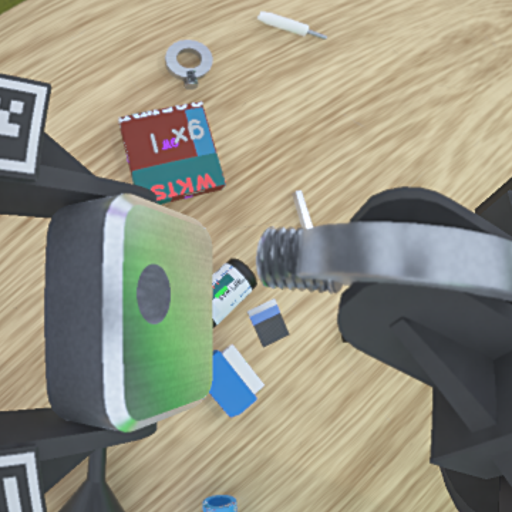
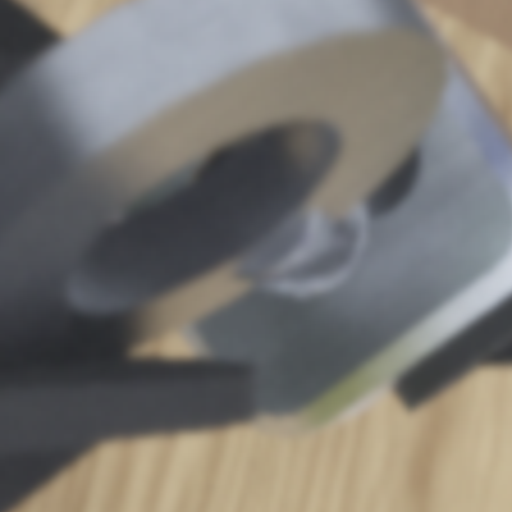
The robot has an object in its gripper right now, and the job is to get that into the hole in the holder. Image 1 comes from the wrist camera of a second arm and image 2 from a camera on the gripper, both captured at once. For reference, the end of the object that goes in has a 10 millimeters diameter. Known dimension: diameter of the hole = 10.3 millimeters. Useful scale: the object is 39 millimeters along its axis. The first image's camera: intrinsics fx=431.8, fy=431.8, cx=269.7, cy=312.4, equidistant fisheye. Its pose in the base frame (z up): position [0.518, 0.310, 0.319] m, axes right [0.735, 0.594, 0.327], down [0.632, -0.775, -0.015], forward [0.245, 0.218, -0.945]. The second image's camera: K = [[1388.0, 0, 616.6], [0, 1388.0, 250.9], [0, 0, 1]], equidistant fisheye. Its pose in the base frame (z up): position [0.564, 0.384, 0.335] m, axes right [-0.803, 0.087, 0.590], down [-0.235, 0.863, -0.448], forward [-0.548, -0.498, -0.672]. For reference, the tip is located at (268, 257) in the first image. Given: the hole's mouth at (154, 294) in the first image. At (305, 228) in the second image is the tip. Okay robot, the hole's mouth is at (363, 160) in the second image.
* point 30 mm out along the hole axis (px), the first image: (331, 290)
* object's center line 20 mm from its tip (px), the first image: (395, 266)
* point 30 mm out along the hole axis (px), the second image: (246, 130)
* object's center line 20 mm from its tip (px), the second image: (199, 185)
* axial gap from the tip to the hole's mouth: 19.3 mm
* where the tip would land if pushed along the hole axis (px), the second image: (371, 233)
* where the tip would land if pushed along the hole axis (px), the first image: (164, 263)
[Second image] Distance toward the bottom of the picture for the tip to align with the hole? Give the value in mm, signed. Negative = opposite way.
-6.1
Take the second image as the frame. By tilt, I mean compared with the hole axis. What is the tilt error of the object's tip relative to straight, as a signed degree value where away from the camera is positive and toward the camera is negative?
-2°
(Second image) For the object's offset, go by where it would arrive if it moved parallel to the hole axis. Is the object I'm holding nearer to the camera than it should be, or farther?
It's nearer than it should be.
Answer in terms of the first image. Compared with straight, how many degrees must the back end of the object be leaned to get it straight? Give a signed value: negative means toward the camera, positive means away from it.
+3°
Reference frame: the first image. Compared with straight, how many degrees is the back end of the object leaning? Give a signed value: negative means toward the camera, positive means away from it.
-3°
